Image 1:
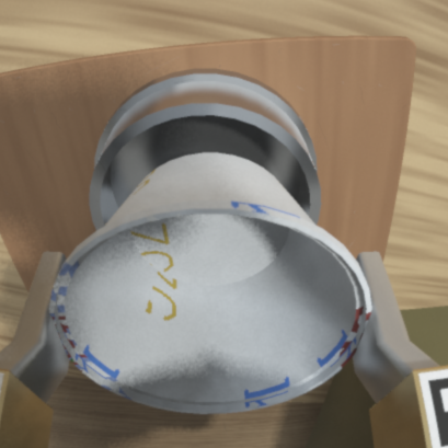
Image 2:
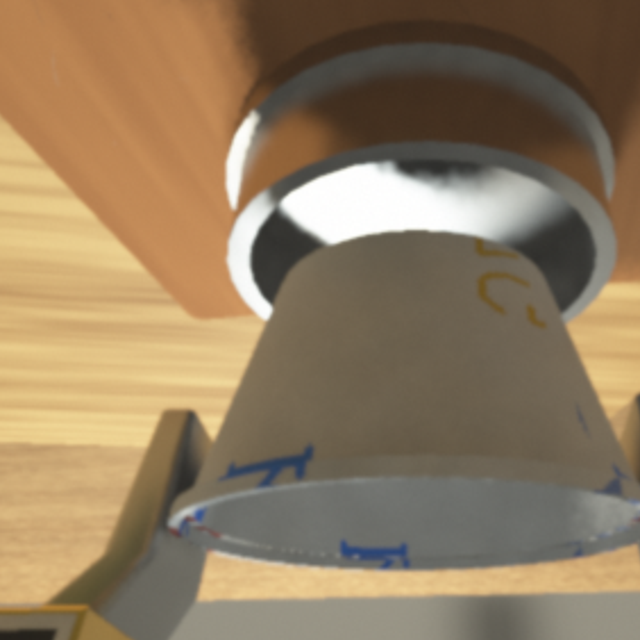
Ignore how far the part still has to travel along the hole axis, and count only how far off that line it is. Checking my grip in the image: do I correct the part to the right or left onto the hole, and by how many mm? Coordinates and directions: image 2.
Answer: Right, 1.3 mm
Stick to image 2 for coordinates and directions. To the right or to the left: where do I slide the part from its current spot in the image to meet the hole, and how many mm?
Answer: To the right, 1.3 mm
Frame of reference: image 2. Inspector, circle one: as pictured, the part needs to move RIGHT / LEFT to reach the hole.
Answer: Right
